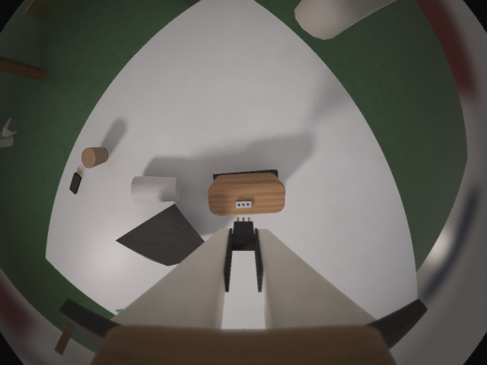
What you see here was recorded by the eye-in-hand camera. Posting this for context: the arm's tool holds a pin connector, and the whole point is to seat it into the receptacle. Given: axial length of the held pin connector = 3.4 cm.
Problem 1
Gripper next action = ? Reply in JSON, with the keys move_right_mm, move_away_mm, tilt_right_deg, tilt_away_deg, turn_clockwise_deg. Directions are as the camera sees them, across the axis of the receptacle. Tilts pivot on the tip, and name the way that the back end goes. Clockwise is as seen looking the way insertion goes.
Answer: {"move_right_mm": 0.0, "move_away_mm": -0.1, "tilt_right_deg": 0, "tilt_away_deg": 0, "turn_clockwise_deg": -3}
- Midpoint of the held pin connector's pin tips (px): (243, 218)
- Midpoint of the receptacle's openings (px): (243, 204)
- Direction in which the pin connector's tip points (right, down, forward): [0.00, -0.25, 0.97]
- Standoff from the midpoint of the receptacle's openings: 24 mm
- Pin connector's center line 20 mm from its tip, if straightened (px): (243, 233)
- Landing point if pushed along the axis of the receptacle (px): (243, 204)
